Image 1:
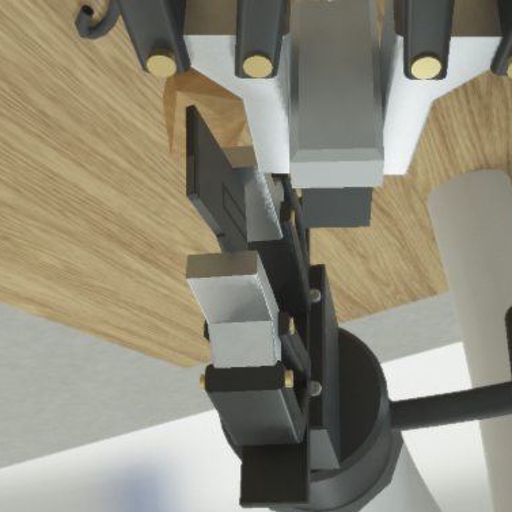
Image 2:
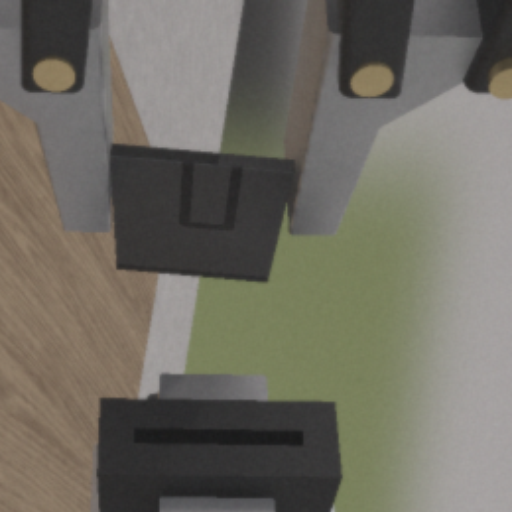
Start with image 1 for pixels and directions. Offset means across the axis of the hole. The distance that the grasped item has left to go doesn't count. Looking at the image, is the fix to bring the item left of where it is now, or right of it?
The fix is to bring it right.
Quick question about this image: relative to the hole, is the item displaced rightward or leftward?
It's displaced leftward.
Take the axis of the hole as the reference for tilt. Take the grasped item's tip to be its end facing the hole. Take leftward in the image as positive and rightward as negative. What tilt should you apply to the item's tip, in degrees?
-14°
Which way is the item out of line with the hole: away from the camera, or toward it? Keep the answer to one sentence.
It is out of line away from the camera.
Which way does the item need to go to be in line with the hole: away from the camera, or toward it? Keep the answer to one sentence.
It needs to go toward the camera.
